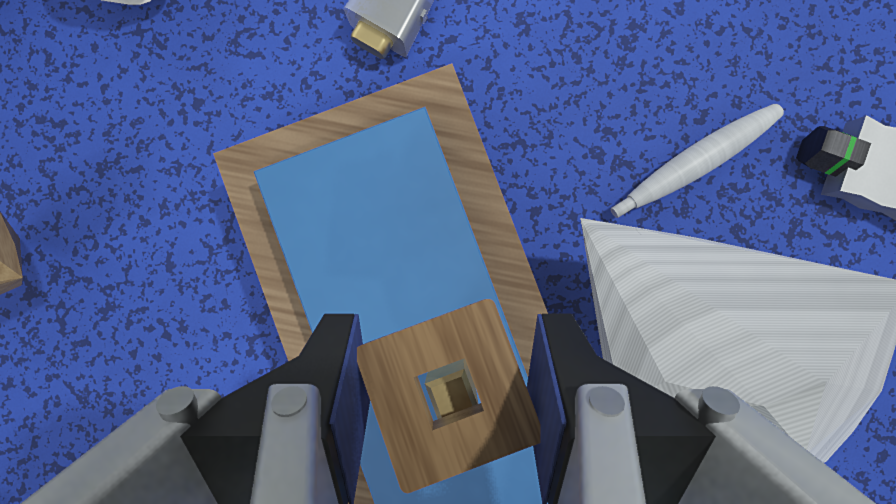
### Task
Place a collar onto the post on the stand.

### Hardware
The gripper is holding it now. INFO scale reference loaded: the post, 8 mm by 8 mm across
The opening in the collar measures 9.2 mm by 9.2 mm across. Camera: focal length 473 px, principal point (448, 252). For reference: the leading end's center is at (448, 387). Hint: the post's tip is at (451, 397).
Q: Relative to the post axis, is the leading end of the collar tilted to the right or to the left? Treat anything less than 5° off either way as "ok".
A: ok
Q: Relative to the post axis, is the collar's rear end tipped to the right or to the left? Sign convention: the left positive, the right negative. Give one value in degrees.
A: -0.6
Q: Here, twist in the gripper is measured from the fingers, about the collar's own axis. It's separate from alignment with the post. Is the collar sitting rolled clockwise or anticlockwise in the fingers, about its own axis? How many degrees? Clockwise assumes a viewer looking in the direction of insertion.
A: Anticlockwise, 20.1°
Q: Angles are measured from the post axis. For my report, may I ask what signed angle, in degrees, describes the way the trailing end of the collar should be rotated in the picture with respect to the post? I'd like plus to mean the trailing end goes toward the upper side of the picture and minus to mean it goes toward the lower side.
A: -4.3°
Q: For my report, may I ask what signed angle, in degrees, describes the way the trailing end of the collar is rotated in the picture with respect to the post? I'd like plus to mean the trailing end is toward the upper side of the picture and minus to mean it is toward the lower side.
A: +4.3°
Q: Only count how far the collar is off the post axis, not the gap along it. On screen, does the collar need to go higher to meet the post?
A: No
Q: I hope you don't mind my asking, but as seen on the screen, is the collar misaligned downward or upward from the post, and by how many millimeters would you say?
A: Upward, 2.6 mm
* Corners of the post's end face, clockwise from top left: (430, 388), (461, 376), (473, 407), (442, 419)
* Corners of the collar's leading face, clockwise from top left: (359, 345), (489, 297), (539, 430), (406, 480)
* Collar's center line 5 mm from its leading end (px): (448, 392)
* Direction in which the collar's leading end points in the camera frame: [0.00, 0.10, 0.99]
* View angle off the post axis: 15.5°
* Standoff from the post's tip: 2.8 mm
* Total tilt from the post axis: 4.4°
